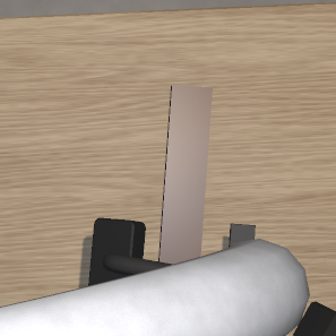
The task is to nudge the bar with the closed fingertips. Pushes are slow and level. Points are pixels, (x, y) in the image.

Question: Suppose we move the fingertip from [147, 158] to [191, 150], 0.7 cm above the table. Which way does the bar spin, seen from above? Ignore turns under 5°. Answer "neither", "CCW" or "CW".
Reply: CW
